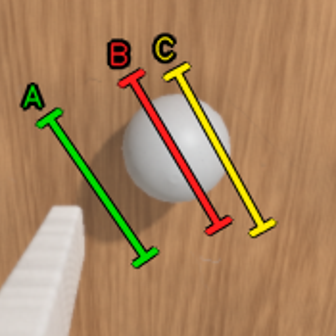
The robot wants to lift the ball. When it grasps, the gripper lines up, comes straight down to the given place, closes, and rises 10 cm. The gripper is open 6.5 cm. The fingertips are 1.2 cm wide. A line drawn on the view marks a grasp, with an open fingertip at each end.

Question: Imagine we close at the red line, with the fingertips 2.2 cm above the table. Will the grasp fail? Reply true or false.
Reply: false
